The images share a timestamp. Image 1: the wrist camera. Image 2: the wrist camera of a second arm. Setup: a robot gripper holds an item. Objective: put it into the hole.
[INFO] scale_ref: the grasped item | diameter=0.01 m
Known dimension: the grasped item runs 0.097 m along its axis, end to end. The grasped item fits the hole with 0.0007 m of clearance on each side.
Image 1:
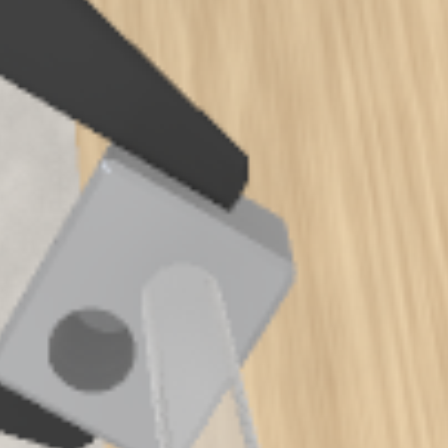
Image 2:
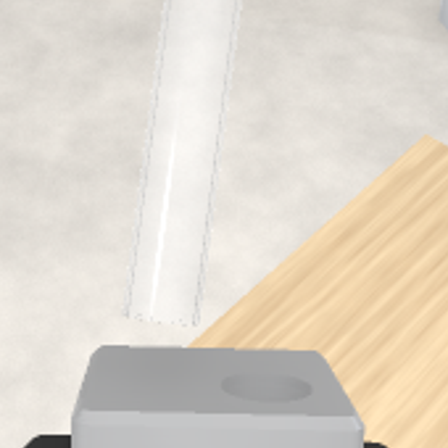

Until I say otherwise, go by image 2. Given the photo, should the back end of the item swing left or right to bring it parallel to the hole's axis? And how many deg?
left, 5°
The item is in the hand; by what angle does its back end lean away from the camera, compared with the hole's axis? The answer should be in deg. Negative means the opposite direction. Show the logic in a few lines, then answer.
If it were straight, the item would be seen about 76° from end-on
It's seen about 87° from end-on
Its back end leans 87 - 76 = 11° away from the camera, so its leading end points toward the camera
Answer: 11
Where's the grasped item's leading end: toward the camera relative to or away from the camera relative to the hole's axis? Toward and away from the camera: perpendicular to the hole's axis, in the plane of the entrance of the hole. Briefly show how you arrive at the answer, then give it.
Image 2: leading end at (160, 319), hole at (266, 386)
Image 1: leading end at (181, 300), hole at (91, 350)
Let g be the gap along the axis, d the offset away from image 2's camera, and s the offset to the right in image 2
s ≈ -13.5 mm
In image 2 it looks 7.6 mm out along the axis: 0.95 g + 0.31 d + 0.02 s = 7.6
In image 1 it looks 8.6 mm across the axis (right is positive): 0.96 d - 0.27 s = 8.6
Solving: g = 6.6 mm, d = 5.2 mm
Answer: away
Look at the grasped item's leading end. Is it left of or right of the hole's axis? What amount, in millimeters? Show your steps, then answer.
Leading end at (160, 319), hole at (266, 386)
Gap along the axis ≈ 6.6 mm
Pushed straight in, it lands at (159, 369)
Its miss has a component of 107.4 px left
Scale that way ≈ 7.93 px/mm
Offset = 107.4 / 7.93 = 13.5 mm
Answer: left, 13.5 mm
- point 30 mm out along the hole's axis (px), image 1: (67, 426)
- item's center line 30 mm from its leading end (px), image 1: (203, 418)
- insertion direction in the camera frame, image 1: [0.00, -0.24, 0.97]
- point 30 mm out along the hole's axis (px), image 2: (277, 141)
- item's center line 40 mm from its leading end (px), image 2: (201, 14)
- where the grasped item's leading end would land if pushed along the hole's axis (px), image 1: (182, 288)
